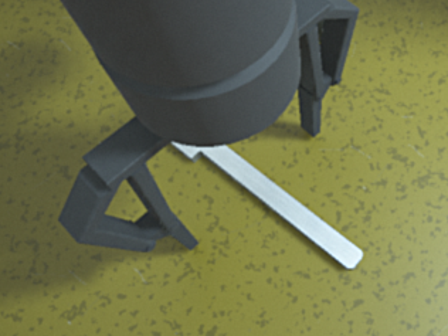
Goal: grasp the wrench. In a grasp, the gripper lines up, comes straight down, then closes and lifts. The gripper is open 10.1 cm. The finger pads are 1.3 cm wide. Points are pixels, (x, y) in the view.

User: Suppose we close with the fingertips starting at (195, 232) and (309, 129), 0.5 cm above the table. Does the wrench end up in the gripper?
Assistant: Yes
